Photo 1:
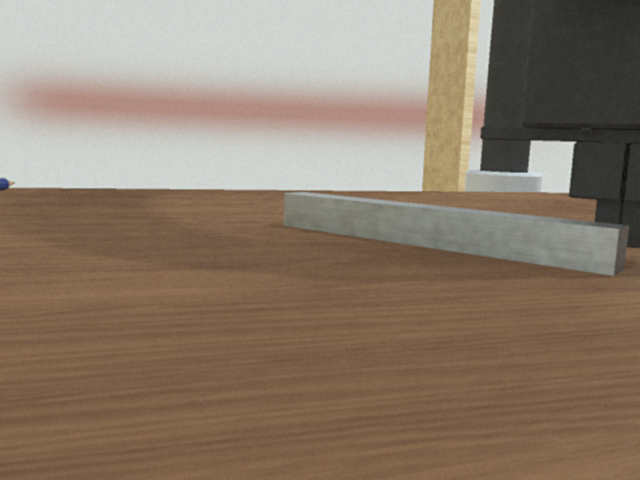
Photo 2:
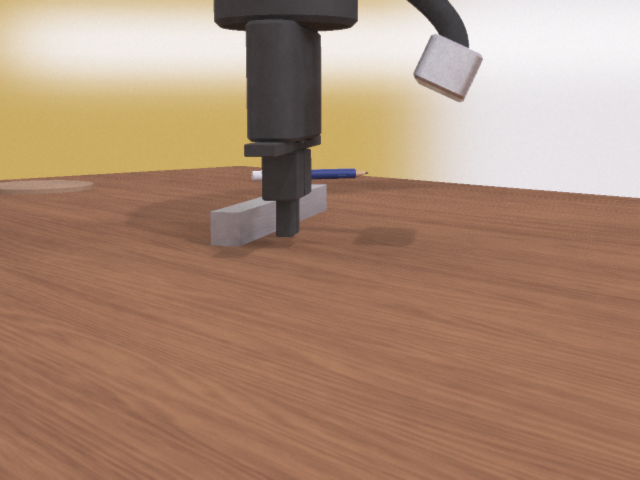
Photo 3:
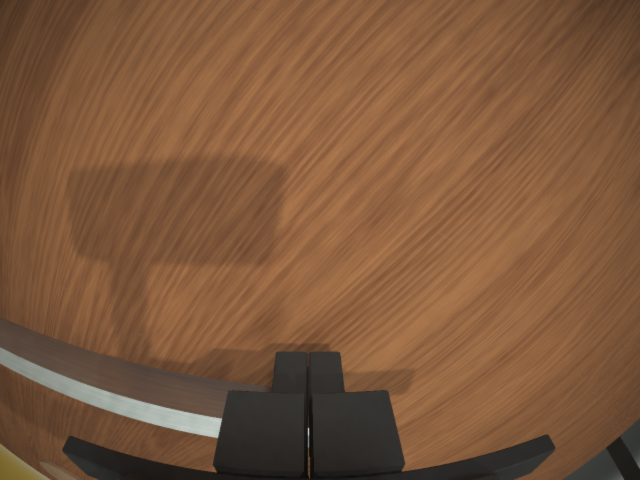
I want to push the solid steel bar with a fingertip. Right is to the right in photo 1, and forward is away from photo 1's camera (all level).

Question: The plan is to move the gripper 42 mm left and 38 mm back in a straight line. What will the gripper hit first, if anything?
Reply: The solid steel bar
